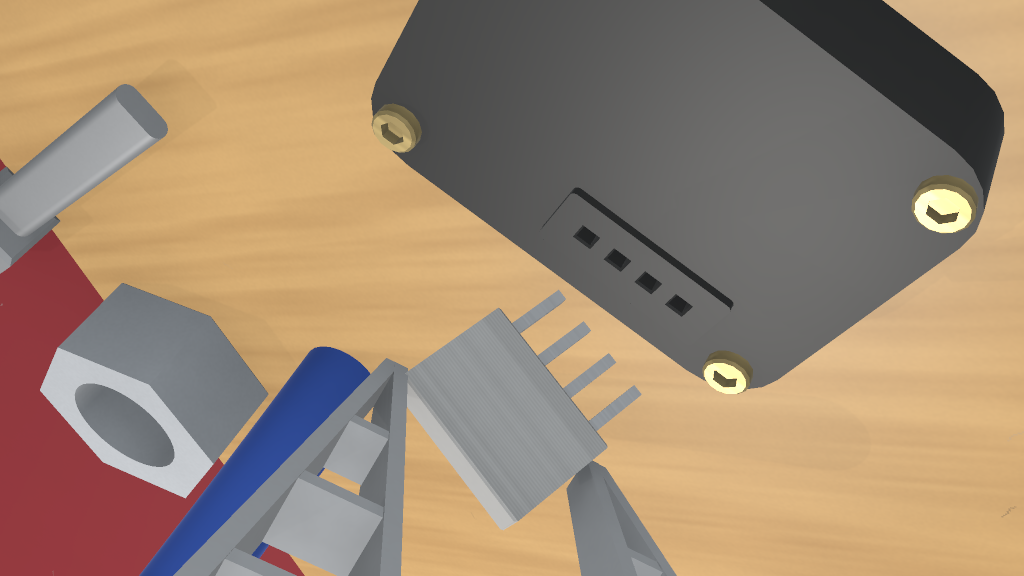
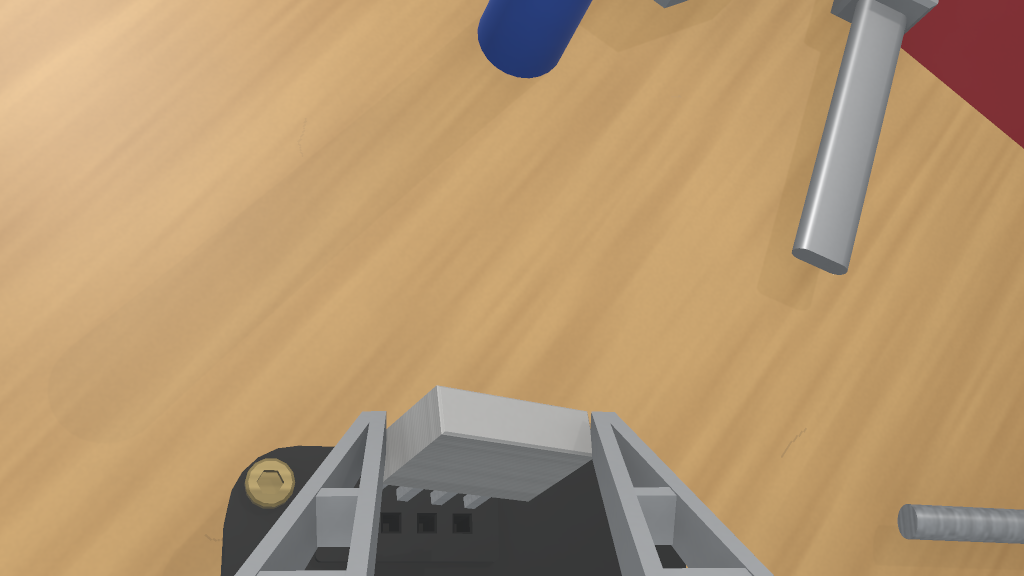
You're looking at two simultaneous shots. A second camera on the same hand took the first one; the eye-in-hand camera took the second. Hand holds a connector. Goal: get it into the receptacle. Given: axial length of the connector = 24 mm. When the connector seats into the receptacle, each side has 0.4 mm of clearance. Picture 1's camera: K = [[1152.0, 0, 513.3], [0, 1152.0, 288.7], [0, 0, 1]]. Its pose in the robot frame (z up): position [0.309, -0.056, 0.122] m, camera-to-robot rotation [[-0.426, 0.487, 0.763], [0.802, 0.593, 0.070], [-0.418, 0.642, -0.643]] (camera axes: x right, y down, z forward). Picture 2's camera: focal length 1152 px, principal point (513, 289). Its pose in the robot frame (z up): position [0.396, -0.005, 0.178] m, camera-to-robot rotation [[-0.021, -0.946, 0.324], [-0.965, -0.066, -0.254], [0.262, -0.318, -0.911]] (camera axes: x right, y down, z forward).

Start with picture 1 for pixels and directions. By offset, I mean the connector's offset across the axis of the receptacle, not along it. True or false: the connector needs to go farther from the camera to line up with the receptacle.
False
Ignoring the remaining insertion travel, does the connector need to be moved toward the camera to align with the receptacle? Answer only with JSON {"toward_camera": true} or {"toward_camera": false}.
{"toward_camera": true}
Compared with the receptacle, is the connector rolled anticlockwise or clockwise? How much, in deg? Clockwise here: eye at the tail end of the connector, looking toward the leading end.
0°
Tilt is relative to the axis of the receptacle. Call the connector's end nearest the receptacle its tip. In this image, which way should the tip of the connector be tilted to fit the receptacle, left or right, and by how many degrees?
Left, 21 degrees
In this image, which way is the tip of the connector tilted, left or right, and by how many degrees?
Right, 21 degrees
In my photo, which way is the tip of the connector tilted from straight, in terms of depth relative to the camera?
Toward the camera
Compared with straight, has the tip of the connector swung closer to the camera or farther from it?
closer
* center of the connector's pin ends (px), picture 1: (597, 343)
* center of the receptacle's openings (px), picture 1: (632, 271)
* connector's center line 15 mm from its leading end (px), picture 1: (510, 410)
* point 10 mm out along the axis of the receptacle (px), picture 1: (604, 321)
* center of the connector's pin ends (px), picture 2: (419, 497)
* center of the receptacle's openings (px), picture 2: (409, 523)
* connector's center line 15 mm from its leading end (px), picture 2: (478, 452)
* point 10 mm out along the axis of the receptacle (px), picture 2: (422, 512)
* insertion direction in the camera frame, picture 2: [-0.26, 0.32, 0.91]
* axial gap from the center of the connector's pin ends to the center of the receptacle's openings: 12.2 mm
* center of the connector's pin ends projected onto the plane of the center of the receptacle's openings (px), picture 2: (402, 510)
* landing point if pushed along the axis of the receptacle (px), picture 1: (631, 282)
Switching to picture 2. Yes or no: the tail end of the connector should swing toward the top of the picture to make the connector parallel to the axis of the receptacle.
no
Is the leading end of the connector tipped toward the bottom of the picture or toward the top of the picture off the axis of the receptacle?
down
